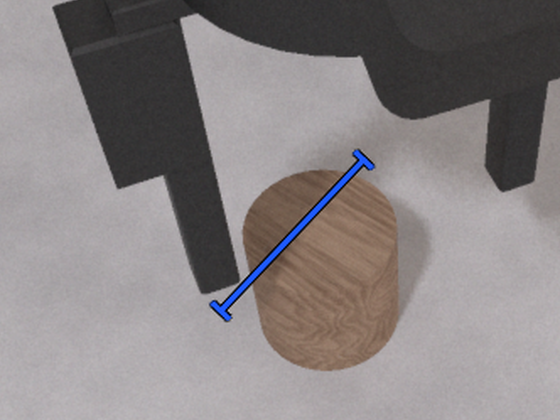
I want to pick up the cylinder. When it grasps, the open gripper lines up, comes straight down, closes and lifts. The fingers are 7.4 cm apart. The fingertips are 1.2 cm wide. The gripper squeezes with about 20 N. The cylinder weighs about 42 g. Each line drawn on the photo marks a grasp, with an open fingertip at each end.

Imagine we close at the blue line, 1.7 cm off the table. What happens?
It slips out as the fingers close.
